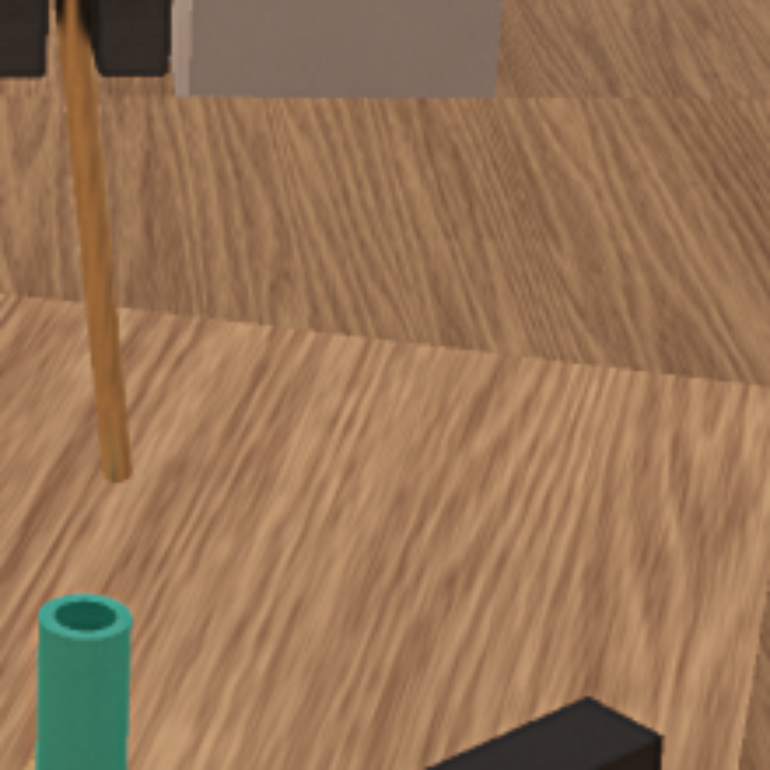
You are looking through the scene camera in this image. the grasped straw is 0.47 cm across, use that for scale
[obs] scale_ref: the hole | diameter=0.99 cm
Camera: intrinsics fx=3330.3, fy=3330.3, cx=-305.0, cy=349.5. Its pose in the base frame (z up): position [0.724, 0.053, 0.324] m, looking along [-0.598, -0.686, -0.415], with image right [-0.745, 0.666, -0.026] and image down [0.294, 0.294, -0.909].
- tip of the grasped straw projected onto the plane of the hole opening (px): (113, 605)
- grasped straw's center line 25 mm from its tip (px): (106, 359)
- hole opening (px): (85, 616)
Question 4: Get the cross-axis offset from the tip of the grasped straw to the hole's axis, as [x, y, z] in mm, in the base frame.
[5.7, -0.9, 0.0]
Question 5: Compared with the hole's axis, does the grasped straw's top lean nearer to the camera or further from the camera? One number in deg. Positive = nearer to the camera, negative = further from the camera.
21.1
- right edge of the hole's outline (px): (116, 617)
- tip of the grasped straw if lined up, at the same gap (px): (88, 481)
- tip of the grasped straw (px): (117, 471)
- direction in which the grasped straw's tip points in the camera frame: [0.15, 0.70, 0.70]
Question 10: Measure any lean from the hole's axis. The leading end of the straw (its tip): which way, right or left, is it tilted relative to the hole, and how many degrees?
Right, 5.0°
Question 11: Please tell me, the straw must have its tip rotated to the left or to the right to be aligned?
To the left.
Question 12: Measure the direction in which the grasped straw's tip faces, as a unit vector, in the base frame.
[-0.33, -0.17, -0.93]
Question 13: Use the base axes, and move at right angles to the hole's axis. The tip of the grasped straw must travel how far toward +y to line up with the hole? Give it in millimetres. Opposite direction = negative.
-1
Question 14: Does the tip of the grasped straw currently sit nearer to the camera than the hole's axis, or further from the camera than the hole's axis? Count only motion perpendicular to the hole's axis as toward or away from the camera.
further
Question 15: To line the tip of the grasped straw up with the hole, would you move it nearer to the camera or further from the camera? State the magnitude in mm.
4 mm nearer
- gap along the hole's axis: 24 mm
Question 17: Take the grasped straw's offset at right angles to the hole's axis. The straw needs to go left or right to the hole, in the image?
Left
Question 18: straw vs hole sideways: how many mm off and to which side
4 mm, right
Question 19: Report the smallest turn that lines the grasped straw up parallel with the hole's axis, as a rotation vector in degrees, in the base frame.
[10, -19, 0]
